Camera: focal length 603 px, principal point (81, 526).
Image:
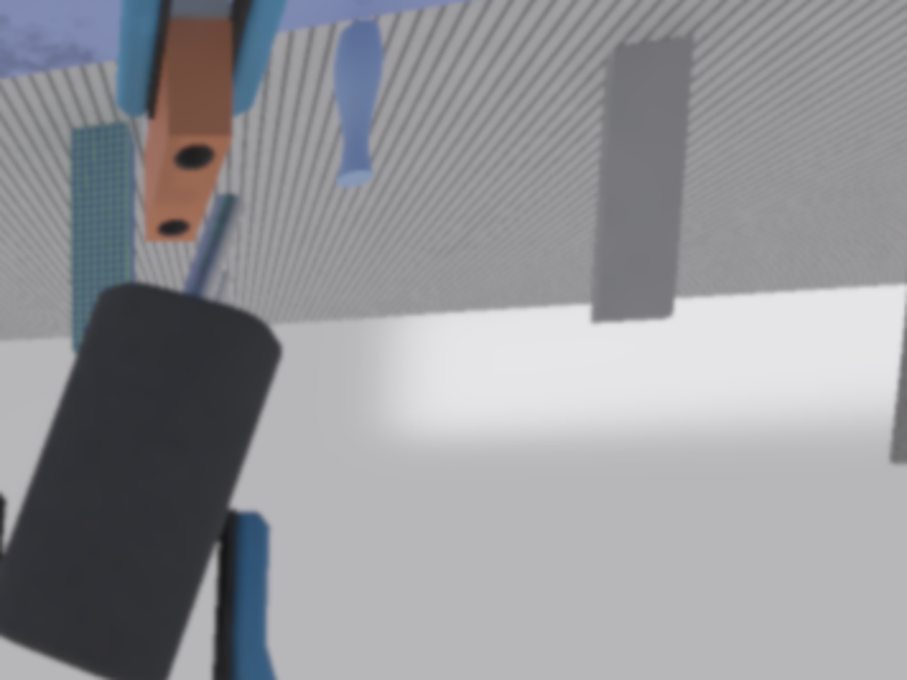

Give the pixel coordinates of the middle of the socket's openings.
(182, 196)
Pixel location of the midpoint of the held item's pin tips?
(225, 241)
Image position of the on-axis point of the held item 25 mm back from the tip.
(169, 399)
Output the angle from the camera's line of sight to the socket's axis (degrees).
59
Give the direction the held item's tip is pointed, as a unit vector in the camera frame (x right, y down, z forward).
[0.34, -0.94, 0.04]
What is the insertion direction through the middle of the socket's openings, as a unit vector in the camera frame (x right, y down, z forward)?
[-0.01, -1.00, 0.05]
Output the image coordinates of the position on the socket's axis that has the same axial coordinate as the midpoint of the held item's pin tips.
(184, 267)
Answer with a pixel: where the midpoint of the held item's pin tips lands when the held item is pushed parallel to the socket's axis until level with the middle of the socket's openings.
(223, 164)
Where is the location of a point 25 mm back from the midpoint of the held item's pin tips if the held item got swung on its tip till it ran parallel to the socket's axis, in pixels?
(228, 408)
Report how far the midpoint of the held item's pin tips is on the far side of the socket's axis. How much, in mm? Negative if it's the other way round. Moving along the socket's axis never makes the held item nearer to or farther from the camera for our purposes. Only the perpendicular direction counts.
-6.9
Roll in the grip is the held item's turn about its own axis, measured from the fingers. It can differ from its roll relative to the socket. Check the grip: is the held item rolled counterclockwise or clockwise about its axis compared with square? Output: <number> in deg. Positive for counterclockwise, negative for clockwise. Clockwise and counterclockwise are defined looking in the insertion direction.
10
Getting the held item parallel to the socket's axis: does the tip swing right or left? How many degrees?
20° left
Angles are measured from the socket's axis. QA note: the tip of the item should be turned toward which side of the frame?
Left
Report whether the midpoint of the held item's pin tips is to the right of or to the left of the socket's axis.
right
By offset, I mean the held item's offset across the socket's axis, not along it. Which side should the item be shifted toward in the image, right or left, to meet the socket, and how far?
Left, 6.3 mm
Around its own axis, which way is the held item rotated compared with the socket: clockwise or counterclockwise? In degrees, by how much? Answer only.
10° counterclockwise
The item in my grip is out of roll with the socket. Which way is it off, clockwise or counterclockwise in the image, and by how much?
Counterclockwise, by 10°.
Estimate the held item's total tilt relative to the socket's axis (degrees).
20
